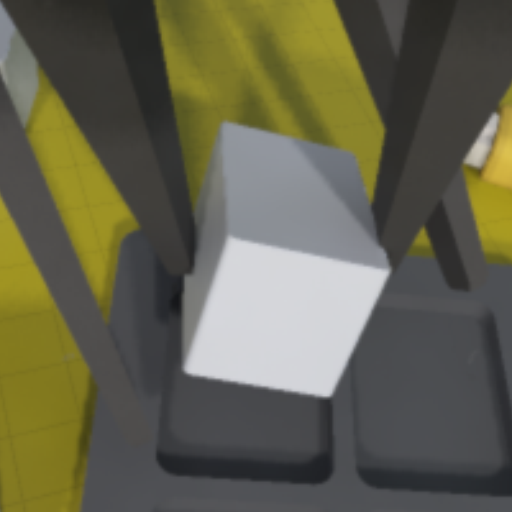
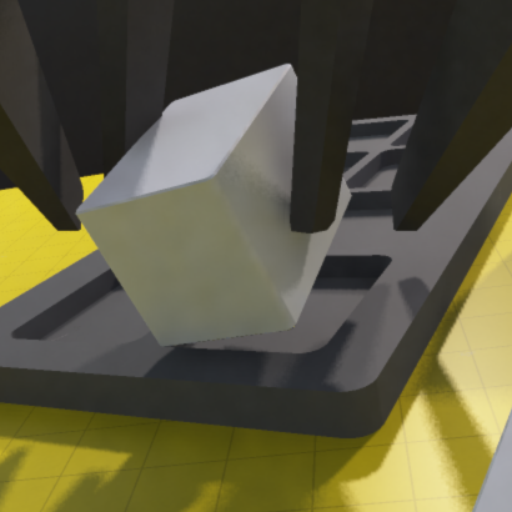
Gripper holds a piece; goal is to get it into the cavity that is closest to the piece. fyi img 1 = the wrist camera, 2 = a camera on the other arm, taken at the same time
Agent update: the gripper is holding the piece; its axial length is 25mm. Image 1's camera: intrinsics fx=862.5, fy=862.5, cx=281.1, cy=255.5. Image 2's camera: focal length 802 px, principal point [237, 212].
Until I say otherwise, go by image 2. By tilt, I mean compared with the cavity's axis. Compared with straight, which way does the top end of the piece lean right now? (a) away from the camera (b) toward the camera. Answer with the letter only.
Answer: b
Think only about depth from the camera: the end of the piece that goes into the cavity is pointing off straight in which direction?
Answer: Away from the camera
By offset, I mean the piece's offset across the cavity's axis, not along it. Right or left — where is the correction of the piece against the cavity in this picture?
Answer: Right
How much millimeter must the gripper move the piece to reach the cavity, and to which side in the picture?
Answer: 3 mm to the right
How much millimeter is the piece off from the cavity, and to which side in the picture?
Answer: 3 mm to the left
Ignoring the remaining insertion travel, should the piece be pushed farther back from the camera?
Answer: Yes.
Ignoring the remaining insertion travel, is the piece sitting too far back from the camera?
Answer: No.
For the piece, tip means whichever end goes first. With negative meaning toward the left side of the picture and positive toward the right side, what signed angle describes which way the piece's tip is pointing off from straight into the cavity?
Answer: +16°
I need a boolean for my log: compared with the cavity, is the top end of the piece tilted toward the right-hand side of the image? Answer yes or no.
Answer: no
